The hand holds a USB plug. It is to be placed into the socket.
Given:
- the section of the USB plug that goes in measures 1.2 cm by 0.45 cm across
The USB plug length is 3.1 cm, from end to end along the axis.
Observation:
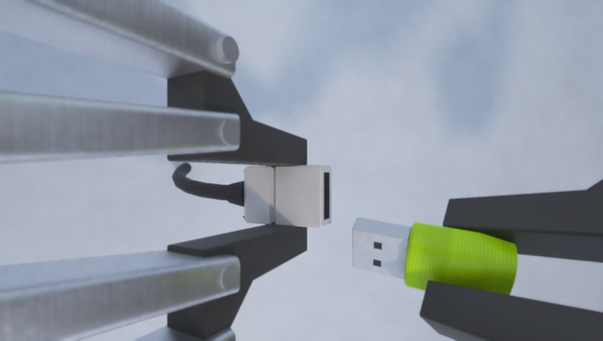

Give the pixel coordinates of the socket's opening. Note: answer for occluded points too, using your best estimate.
[326, 195]
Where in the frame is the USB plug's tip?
[354, 242]
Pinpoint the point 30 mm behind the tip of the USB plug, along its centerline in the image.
[503, 273]
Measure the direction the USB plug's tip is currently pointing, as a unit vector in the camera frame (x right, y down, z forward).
[-0.91, -0.13, 0.39]
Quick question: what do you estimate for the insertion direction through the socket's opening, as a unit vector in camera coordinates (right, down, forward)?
[-0.91, 0.00, 0.41]
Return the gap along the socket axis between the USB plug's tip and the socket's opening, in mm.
9.4 mm
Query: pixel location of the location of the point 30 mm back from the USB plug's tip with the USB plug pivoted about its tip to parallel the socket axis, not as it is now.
[505, 254]
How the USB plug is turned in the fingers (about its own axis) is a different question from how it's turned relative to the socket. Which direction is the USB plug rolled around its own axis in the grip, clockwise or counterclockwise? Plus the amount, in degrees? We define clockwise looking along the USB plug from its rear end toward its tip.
clockwise, 24°
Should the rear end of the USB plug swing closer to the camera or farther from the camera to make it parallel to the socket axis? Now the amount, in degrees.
closer, 1°
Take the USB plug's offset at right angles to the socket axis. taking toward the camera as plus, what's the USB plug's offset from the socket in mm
+6.0 mm
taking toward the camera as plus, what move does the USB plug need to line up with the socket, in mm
-6.0 mm
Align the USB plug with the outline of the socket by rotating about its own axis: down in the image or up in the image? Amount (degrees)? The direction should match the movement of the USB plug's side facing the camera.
up, 31°
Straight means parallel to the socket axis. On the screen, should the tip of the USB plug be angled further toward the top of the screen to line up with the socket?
No
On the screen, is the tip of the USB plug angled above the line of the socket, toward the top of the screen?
Yes
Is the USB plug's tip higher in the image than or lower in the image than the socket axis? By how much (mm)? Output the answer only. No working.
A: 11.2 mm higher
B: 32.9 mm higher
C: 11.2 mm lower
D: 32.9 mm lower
C
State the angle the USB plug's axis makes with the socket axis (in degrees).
7°
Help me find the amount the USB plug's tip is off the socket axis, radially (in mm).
12.7 mm
